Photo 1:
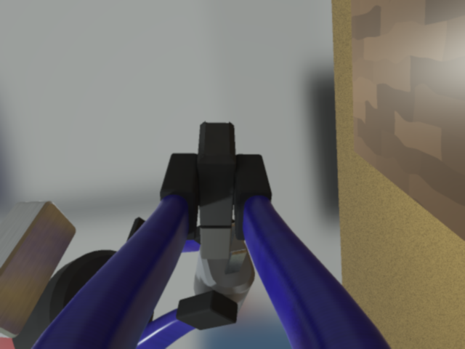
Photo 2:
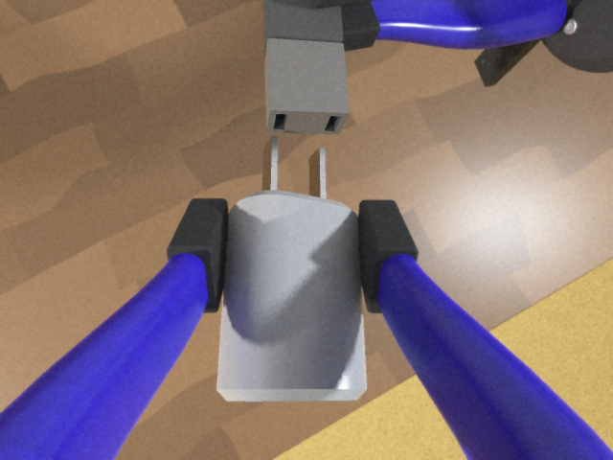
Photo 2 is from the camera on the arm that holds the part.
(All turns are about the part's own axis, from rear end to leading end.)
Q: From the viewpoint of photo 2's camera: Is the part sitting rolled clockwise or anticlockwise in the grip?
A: clockwise
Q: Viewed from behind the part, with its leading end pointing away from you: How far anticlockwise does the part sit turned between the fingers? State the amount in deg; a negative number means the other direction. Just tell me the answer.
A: -23
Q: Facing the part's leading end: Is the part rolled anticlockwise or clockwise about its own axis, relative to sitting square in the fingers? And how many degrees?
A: anticlockwise, 23°
